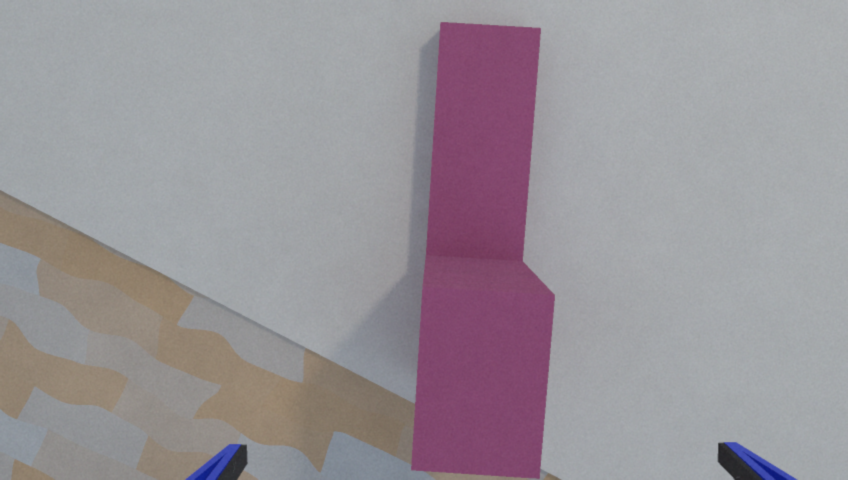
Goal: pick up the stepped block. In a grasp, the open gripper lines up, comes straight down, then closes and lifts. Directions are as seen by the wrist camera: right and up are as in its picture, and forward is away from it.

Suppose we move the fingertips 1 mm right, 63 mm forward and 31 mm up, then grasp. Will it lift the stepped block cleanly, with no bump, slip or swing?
Yes.

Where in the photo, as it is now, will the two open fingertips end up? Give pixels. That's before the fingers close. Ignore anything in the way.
(303, 297) and (635, 294)

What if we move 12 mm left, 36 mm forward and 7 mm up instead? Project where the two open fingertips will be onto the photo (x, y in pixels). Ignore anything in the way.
(239, 389) and (618, 387)
